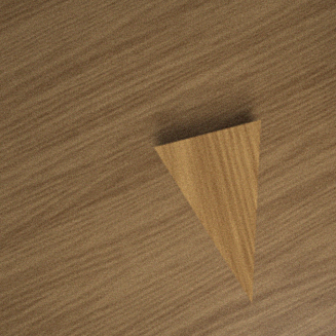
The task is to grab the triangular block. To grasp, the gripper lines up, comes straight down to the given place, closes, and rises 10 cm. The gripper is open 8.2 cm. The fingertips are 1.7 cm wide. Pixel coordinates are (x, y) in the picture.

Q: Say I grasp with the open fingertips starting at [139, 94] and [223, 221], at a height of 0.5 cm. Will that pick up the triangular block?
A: No
